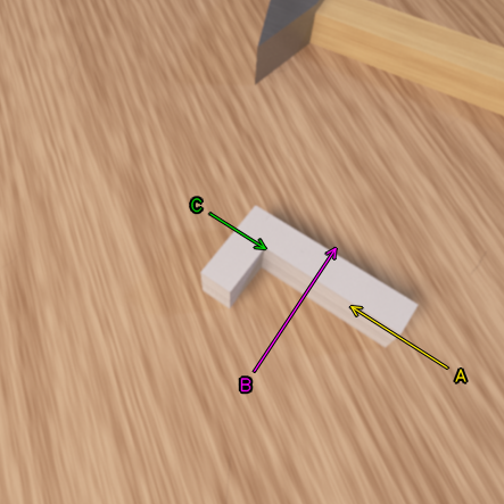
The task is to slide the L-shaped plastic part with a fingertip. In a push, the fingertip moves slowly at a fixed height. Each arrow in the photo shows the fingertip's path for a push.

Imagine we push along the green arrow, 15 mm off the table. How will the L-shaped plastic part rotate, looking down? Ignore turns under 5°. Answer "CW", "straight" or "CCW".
straight
